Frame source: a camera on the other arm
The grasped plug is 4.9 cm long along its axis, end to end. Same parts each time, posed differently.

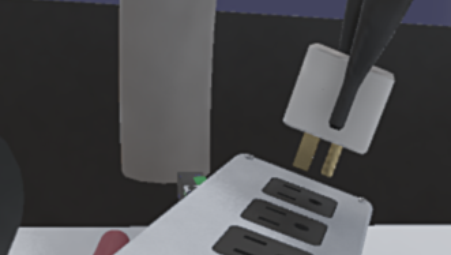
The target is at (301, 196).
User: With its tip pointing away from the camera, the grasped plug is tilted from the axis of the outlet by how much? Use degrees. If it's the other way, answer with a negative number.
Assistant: -1.8

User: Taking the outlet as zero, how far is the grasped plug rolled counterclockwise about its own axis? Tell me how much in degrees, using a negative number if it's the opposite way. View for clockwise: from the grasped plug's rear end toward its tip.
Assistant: 2.4
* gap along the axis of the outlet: 7.7 mm

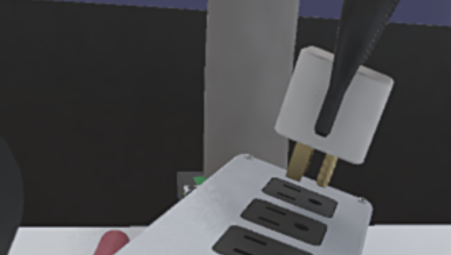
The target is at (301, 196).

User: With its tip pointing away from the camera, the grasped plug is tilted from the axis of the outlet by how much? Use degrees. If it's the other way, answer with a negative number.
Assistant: 0.0

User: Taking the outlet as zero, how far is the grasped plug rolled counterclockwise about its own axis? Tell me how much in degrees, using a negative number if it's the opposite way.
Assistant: 0.0
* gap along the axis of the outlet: 7.4 mm
